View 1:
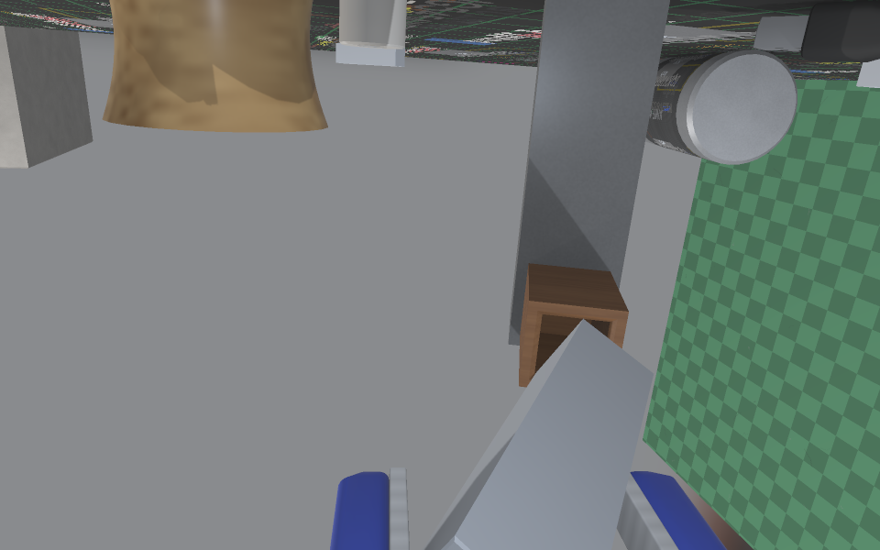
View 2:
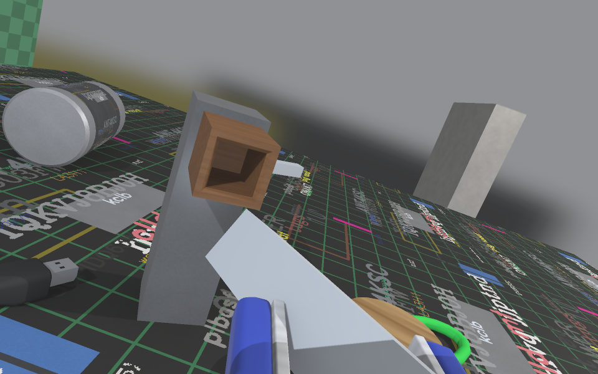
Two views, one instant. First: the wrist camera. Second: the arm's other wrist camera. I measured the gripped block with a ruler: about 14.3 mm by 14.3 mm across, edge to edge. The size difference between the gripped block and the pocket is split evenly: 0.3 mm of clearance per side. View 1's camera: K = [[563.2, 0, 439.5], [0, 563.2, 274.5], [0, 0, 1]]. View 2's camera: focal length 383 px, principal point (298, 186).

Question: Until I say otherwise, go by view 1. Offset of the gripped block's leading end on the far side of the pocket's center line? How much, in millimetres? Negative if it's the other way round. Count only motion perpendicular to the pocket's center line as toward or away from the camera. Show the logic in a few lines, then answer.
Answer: View 1: tip at (592, 372), pocket at (571, 350)
View 2: tip at (244, 245), pocket at (237, 171)
Let g be the gap along the axis, d the offset away from view 1's camera, and s the offset to the right in view 1
s ≈ 3.0 mm
In view 1 it looks 4.2 mm out along the axis: 0.44 g + 0.9 d - 0.02 s = 4.2
In view 2 it looks 16.8 mm out along the axis: 0.35 g - 0.85 d - 0.39 s = 16.8
Solving: g = 28.7 mm, d = -9.3 mm
So: -9.3
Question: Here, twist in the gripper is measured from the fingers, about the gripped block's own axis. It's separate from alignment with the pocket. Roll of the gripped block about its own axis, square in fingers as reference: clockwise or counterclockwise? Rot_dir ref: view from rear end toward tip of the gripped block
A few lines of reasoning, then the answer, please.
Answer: Across its tip, its midline runs from (559, 346) to (626, 399)
Square in the fingers, that would run from (551, 361) to (634, 384)
So it's rolled about 28° clockwise
So: clockwise
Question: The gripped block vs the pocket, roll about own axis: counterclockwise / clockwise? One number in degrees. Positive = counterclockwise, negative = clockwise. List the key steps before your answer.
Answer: Across its tip, its midline runs from (559, 346) to (626, 399)
Matched to the pocket, that would run from (551, 362) to (635, 383)
So it's rolled about 28° clockwise
So: -28
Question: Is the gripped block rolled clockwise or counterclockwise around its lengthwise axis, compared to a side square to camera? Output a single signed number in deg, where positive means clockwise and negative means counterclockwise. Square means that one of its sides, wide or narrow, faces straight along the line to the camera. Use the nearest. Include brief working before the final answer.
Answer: Across its tip, its midline runs from (559, 346) to (626, 399)
Square to the camera, that would run from (553, 354) to (632, 391)
So it's rolled about 16° clockwise
So: 16
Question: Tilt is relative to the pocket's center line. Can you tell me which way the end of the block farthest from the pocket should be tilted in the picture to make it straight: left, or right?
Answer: Right
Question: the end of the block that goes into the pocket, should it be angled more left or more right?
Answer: left
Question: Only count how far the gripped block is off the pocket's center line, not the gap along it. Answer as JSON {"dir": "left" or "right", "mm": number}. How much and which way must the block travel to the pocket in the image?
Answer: {"dir": "left", "mm": 3.0}
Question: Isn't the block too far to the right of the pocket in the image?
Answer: Yes
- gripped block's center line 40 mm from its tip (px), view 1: (520, 530)
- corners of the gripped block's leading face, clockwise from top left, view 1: (583, 318), (654, 372), (600, 424), (536, 372)
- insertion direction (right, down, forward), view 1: [0.14, -0.31, 0.94]
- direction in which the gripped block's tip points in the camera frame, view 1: [0.43, -0.30, 0.85]
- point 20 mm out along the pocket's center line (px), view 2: (249, 195)
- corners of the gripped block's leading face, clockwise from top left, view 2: (245, 208), (279, 235), (243, 279), (204, 255)
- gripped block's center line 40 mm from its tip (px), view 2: (354, 361)
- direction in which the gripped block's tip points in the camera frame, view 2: [-0.56, -0.37, 0.74]
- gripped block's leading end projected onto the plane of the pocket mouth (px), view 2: (228, 200)
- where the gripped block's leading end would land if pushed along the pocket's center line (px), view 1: (577, 310)
